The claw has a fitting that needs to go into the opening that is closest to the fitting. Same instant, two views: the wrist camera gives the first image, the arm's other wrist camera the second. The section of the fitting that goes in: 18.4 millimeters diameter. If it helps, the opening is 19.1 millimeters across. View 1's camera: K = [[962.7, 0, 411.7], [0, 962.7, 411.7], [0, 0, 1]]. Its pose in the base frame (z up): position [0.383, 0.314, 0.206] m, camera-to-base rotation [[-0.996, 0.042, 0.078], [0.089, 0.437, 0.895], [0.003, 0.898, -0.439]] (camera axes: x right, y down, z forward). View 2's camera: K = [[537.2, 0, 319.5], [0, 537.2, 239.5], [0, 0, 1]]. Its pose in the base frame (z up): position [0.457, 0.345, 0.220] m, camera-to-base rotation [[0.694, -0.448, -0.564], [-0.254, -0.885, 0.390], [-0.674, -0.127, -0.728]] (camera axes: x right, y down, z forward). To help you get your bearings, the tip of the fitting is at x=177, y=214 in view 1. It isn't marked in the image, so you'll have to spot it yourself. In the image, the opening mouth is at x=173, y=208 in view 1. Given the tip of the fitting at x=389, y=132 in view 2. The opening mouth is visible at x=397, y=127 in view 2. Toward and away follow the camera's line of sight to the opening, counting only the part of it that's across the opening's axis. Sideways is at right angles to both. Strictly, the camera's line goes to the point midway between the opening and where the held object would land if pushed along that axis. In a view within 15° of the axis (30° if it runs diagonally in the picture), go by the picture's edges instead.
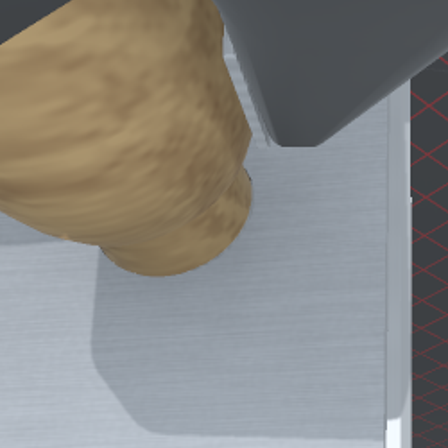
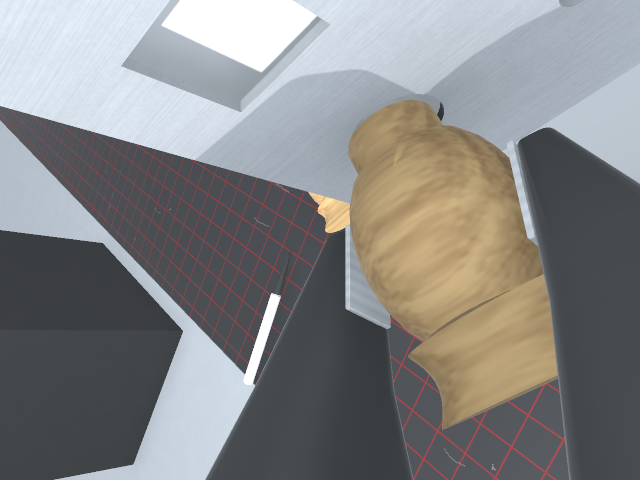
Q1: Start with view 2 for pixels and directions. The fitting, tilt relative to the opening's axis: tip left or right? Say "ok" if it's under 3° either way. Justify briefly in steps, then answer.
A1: Tip at x=389, y=132
50 mm back along its center line: x=524, y=373
If it were straight, that would be at x=492, y=385
The difference has a component of 35.0 px right
At about 6.56 px/mm, that's 35.0 / 6.56 = 5.3 mm
Its tail end leans asin(5.3 / 50) = 6° that way, so its tip points left
Answer: Left

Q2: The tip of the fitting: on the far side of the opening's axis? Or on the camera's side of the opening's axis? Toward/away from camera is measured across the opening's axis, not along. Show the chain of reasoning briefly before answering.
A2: View 2: tip at x=389, y=132, opening at x=397, y=127
View 1: tip at x=177, y=214, opening at x=173, y=208
Let g be the gap along the axis, d the offset away from view 2's camera, and s the offset to the right in view 2
s ≈ -1.7 mm
In view 2 it looks 0.2 mm out along the axis: 0.85 g + 0.53 d = 0.2
In view 1 it looks 0.0 mm across the axis (right is positive): 0.79 d - 0.61 s = 0.0
Solving: g = 1.1 mm, d = -1.3 mm
Answer: Camera's side
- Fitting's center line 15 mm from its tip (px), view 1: x=117, y=116
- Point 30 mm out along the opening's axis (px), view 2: x=453, y=264
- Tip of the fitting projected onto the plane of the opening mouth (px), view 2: x=388, y=128
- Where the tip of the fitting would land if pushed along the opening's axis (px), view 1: x=180, y=220

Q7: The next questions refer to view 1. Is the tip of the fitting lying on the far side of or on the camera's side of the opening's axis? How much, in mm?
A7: 2.1 mm to the camera's side

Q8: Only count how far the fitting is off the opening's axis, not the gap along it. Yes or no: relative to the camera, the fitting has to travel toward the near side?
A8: No
